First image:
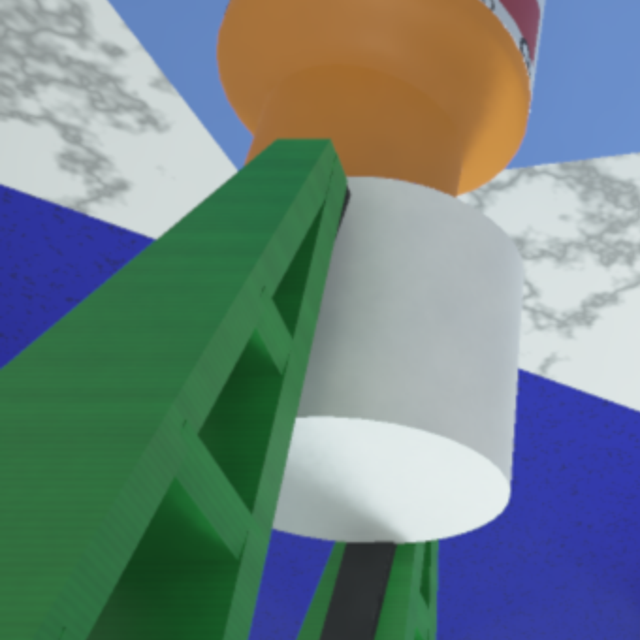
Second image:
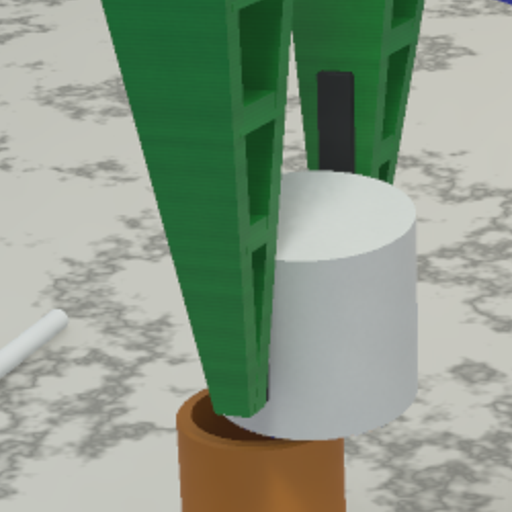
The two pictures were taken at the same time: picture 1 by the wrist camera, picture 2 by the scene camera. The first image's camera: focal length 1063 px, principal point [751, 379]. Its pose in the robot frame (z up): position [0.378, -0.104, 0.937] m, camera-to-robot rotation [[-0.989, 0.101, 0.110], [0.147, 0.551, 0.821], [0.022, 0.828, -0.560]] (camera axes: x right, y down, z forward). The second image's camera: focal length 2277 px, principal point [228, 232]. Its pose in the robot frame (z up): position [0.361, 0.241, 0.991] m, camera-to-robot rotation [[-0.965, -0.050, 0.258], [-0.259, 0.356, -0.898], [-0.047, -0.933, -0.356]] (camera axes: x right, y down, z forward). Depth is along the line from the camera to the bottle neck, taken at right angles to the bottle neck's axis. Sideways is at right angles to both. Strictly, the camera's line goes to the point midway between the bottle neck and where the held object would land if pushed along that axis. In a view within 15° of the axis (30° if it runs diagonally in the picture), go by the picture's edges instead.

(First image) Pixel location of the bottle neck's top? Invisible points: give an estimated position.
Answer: [335, 257]
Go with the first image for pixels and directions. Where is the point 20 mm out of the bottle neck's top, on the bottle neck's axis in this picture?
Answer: [295, 415]
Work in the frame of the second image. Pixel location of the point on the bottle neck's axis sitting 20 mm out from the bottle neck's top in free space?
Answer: [252, 271]
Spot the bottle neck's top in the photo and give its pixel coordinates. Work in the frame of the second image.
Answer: [259, 410]
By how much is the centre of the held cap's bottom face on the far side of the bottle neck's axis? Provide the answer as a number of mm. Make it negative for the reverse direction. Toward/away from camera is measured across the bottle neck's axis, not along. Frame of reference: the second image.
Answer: 0
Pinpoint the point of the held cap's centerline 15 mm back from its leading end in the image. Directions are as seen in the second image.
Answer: [311, 288]
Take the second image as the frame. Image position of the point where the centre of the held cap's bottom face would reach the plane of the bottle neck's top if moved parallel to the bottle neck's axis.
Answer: [315, 409]
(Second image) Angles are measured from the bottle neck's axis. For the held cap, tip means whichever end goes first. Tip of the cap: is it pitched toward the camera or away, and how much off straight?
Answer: Away, 4°
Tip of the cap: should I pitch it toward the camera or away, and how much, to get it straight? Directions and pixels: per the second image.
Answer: Toward, 4°
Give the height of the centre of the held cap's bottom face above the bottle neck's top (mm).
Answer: 3
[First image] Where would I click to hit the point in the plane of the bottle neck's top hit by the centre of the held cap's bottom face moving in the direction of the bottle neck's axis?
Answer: [394, 240]
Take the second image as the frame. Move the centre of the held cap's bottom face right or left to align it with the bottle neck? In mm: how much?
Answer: 7 mm left
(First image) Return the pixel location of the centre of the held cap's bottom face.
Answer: [389, 262]
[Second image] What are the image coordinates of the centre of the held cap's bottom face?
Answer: [314, 389]
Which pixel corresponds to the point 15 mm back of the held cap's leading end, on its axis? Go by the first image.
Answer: [371, 387]
